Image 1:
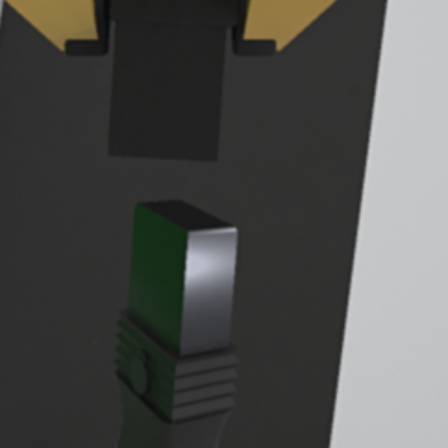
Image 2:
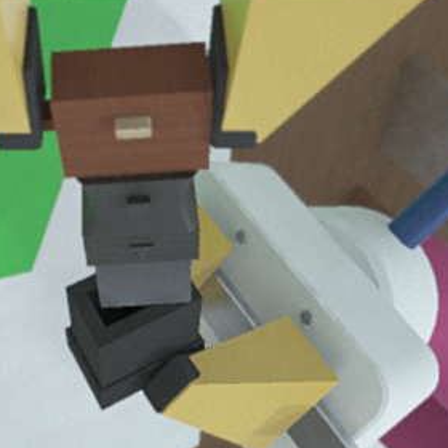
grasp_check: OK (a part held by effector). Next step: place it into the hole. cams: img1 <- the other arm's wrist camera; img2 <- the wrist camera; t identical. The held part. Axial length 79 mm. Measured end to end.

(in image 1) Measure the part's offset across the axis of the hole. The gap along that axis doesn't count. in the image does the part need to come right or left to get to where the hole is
left
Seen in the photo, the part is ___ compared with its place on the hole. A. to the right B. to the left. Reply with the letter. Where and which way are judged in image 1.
A
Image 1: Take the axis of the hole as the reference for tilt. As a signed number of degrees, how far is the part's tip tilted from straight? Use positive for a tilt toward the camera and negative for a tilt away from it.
+2°
